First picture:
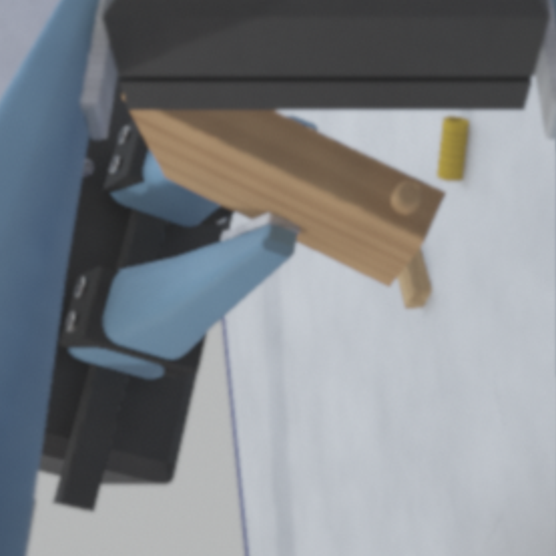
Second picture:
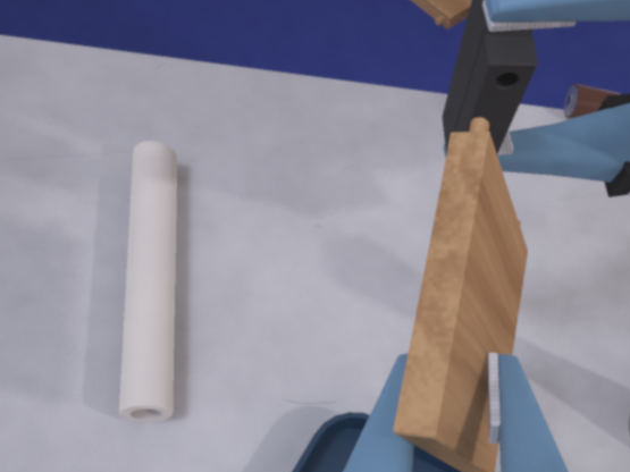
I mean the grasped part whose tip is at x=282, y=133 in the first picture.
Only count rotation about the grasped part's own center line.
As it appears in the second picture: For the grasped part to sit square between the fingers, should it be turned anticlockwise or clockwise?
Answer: Clockwise
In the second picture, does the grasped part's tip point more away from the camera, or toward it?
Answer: Away
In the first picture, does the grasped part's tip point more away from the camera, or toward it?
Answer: Toward
